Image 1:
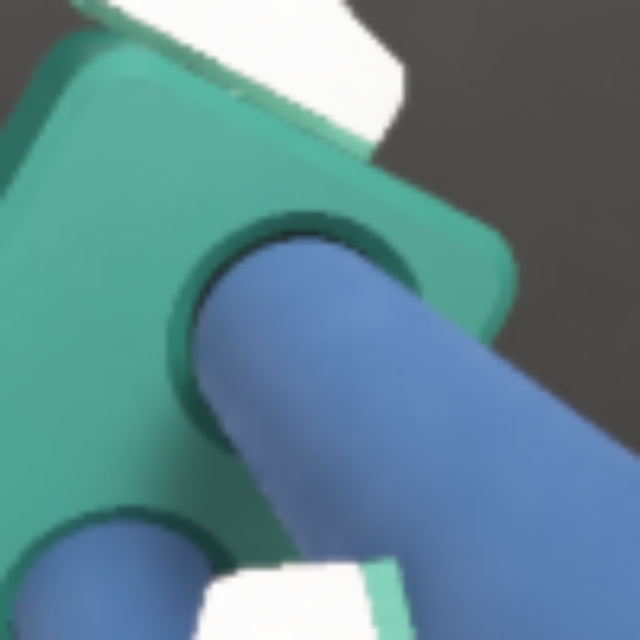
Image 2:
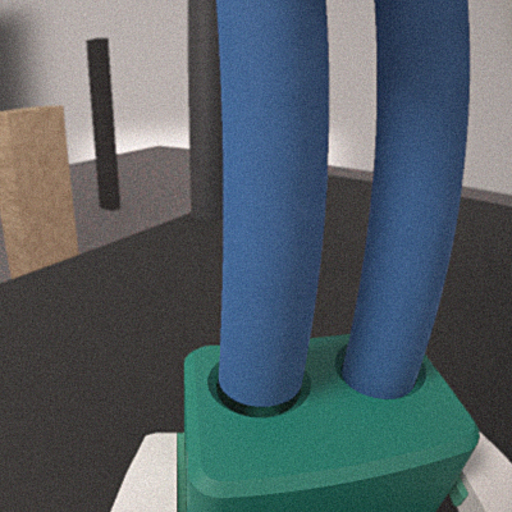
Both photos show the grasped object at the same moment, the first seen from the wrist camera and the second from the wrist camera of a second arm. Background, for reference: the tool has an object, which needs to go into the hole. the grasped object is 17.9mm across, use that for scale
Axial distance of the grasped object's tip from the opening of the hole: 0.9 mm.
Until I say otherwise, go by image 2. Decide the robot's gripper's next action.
It's lined up and straight, so slide it straight in.
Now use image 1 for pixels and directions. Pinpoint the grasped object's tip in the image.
[299, 344]
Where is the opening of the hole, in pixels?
[297, 340]
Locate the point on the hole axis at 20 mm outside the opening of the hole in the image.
[343, 390]
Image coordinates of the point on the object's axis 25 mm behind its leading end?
[359, 409]
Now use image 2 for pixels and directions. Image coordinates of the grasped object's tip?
[260, 377]
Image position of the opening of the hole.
[259, 381]
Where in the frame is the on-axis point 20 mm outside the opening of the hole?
[268, 301]
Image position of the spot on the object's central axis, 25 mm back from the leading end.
[270, 273]
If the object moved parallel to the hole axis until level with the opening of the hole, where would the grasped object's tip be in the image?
[260, 380]
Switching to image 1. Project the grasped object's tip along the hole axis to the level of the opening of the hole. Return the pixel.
[297, 342]
